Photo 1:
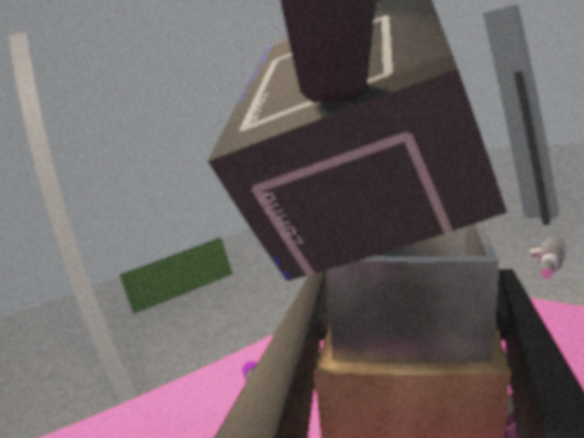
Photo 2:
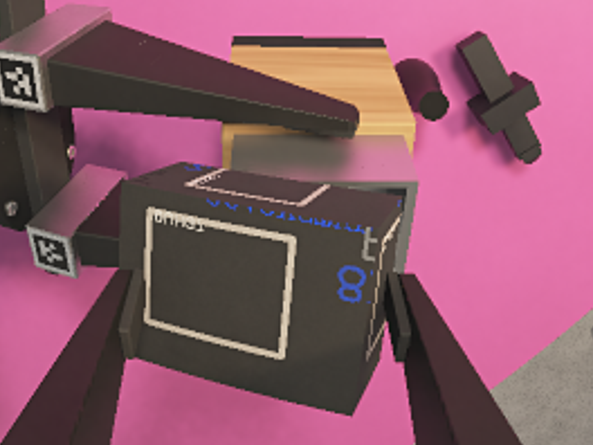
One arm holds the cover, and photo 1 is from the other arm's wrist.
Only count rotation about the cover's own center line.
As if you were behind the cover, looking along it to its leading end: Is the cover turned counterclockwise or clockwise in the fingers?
clockwise

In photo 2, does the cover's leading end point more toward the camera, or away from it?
away
